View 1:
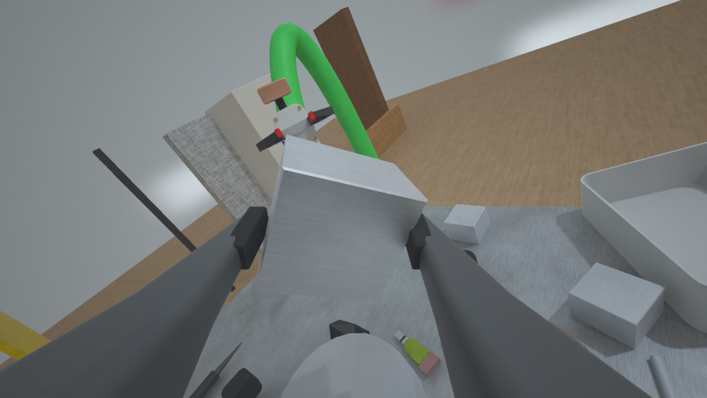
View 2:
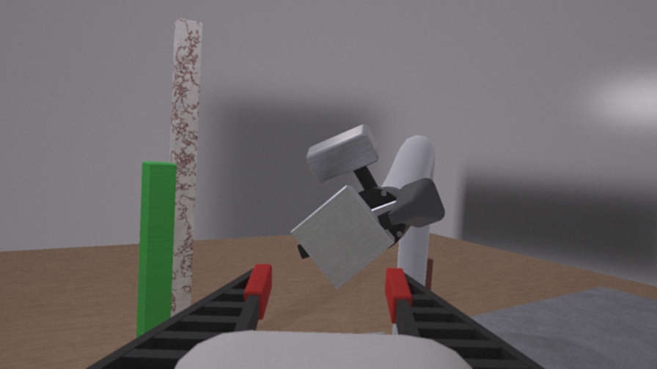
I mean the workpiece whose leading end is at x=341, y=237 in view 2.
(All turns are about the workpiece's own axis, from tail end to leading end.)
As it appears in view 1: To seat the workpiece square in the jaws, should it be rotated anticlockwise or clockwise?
anticlockwise
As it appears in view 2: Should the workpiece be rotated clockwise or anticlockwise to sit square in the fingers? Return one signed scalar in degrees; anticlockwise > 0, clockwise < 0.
-19
